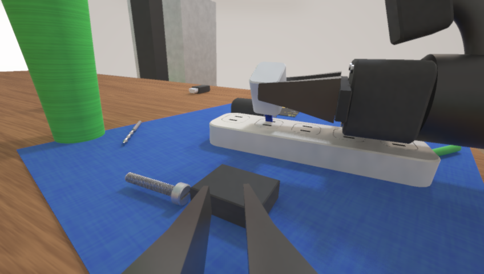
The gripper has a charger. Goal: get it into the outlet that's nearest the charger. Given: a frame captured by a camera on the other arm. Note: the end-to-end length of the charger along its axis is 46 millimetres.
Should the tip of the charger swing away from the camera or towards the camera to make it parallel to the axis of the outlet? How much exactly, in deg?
28.3° towards
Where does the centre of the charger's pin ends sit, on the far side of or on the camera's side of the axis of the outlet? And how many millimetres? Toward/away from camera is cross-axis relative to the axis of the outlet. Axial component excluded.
Can't tell exactly from this view: somewhere between 5.0 mm to the camera's side and 9.0 mm to the far side. I'd look again from closer, or from another side.
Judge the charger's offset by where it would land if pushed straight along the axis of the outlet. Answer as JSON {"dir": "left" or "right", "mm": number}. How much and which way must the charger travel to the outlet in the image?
{"dir": "left", "mm": 1.4}
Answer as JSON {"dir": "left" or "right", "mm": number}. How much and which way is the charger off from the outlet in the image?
{"dir": "right", "mm": 1.4}
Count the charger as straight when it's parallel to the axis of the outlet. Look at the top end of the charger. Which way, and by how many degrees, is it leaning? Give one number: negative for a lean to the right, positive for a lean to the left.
+6.8°
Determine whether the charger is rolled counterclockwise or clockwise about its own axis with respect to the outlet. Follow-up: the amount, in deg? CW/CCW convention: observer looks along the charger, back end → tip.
Can't tell exactly from this view: somewhere between 13.0° clockwise and 17.0° counterclockwise. I'd look again from closer, or from another side.
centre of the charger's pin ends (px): (271, 116)
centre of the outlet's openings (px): (269, 123)
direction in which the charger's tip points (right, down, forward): [0.16, 0.66, 0.73]
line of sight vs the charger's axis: 47.0°
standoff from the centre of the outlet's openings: 4.5 mm
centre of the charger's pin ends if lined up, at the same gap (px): (269, 118)
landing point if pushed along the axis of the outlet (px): (270, 121)
